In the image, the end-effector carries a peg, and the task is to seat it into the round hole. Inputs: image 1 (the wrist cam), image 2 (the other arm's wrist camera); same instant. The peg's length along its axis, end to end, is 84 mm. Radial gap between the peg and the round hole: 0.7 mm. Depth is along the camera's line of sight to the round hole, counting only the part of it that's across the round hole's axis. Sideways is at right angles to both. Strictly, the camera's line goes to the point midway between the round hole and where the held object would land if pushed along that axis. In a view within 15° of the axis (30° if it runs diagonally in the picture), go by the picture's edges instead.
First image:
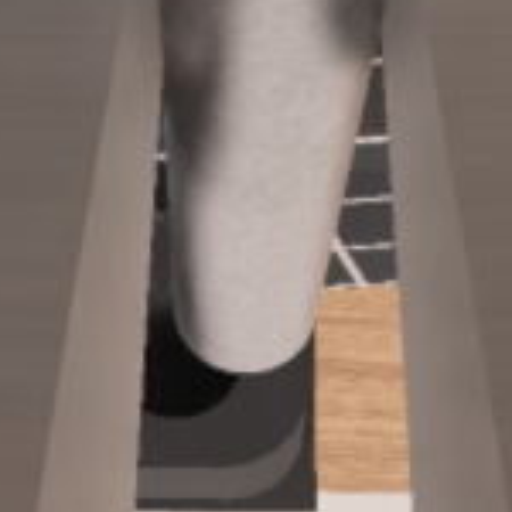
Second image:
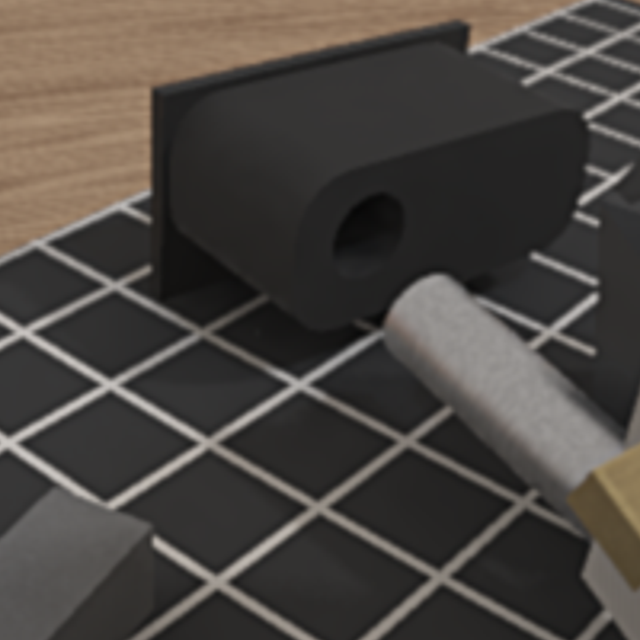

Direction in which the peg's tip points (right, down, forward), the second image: [-0.57, -0.54, 0.62]
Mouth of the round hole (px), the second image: (369, 236)
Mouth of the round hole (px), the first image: (176, 353)
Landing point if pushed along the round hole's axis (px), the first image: (249, 351)
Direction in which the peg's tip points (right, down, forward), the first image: [-0.05, 0.57, 0.82]
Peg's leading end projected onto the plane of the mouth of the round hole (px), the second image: (328, 251)
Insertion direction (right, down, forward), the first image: [0.00, 0.48, 0.88]
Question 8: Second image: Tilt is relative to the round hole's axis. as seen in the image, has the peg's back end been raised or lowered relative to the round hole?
it's been lowered.
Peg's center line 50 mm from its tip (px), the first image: (264, 76)
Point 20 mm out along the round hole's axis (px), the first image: (164, 317)
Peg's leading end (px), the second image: (421, 314)
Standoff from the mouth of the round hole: 24.7 mm
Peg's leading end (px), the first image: (245, 305)
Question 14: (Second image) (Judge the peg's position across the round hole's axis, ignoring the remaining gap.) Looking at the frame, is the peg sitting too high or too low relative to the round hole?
Too low
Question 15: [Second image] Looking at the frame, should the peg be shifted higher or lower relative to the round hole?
Higher
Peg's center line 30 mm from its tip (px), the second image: (540, 424)
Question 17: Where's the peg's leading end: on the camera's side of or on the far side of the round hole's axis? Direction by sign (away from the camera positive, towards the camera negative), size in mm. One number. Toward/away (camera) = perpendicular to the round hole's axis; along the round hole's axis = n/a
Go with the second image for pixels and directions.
-6.9
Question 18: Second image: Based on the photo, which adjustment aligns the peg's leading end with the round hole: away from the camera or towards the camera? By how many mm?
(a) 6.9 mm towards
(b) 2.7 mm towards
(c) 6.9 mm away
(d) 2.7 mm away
c
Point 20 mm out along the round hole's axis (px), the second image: (443, 285)
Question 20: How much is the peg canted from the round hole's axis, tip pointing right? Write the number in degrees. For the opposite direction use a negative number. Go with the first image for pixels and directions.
-3
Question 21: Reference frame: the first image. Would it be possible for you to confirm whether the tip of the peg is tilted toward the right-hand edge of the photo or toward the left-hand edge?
It is tilted toward the left-hand edge.
